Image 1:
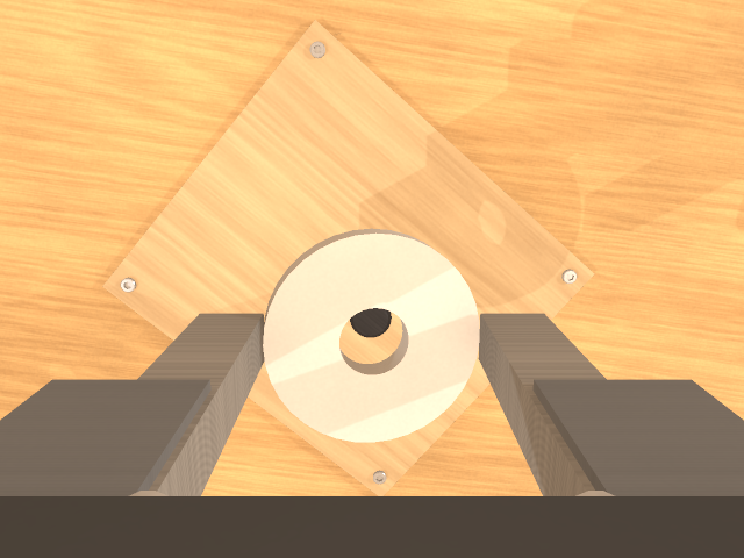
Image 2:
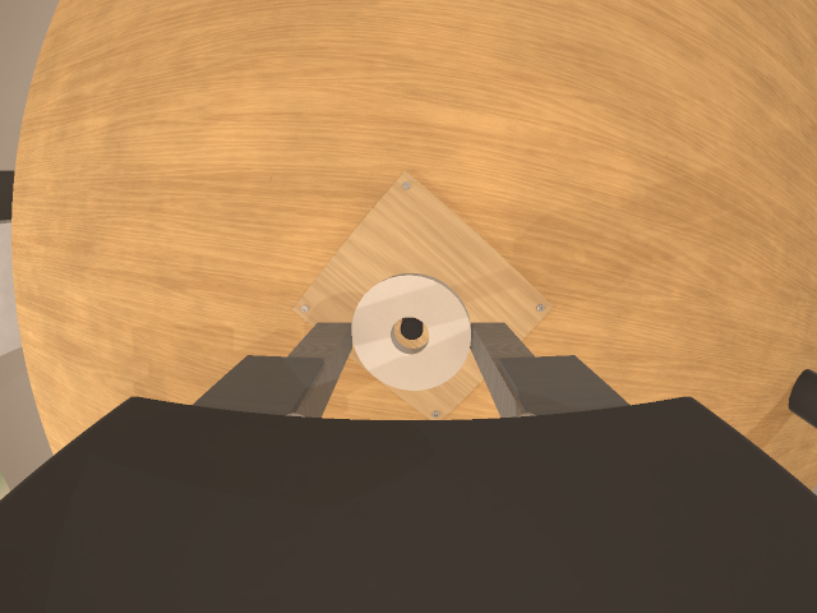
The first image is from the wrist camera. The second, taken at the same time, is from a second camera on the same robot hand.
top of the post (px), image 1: (370, 319)
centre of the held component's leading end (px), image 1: (369, 332)
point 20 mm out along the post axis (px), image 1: (373, 347)
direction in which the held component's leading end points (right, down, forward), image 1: [-0.15, -0.23, 0.96]
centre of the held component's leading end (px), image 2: (412, 330)
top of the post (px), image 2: (411, 329)
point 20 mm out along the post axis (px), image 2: (410, 345)
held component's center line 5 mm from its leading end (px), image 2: (410, 334)
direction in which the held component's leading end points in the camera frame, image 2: [0.15, -0.22, 0.96]
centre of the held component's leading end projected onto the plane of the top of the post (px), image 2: (412, 326)
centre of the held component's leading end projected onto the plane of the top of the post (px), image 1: (368, 324)
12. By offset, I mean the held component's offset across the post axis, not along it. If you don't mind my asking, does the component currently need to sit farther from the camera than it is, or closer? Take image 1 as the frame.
closer
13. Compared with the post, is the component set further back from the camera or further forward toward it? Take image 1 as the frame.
Further back
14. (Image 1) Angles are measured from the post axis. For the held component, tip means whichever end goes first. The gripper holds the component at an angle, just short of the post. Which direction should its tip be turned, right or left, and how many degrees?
Right, 7 degrees
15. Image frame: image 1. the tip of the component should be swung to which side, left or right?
right
